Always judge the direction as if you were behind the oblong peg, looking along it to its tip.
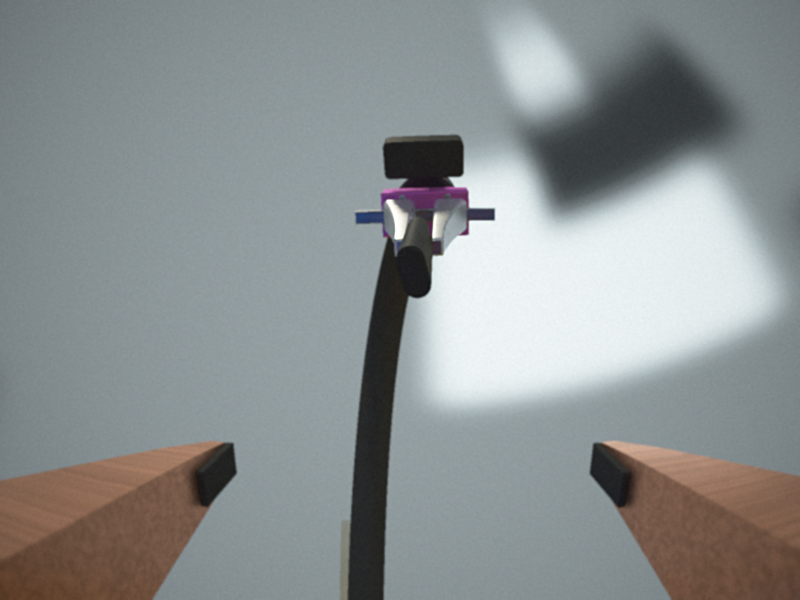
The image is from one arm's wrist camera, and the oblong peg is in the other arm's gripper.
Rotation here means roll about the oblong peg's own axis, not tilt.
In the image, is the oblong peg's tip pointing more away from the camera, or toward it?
Toward
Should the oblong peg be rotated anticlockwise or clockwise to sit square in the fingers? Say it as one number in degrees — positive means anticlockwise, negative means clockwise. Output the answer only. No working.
13
